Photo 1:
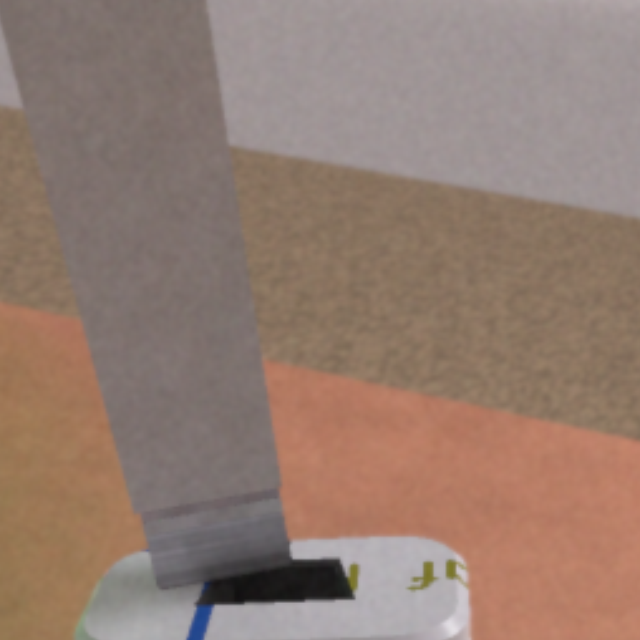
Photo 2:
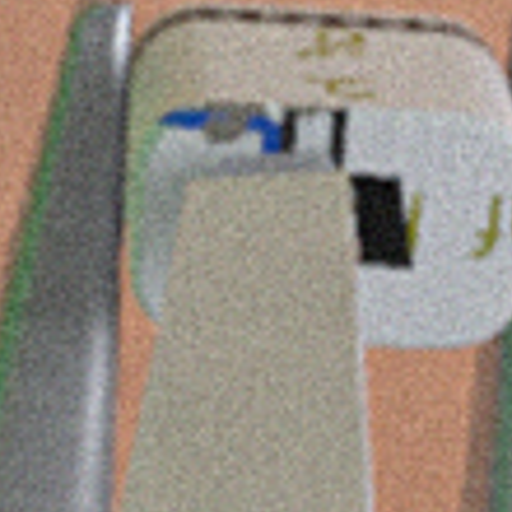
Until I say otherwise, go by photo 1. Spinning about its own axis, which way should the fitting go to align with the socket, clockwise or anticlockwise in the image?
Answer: It should go clockwise.
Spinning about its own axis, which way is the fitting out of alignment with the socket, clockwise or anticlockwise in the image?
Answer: It's out anticlockwise.
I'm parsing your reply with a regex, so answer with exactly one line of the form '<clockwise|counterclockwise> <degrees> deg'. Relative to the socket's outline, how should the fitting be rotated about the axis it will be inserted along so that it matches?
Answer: clockwise 9 deg
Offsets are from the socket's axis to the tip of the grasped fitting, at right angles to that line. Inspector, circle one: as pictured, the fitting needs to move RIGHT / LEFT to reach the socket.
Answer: Right
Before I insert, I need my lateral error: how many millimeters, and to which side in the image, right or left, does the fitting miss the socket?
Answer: 3.1 mm, left
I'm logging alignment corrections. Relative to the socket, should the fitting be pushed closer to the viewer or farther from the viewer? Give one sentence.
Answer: It should be pushed closer to the viewer.
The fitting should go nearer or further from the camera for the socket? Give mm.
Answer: Nearer, 2.3 mm.
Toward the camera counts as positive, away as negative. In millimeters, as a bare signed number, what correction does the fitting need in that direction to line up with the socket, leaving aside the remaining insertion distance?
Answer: 2.3
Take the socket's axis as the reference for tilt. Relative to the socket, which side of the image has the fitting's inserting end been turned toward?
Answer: Right
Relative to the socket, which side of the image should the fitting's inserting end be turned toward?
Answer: Left
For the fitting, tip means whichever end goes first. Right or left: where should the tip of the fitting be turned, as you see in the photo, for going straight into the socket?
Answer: left
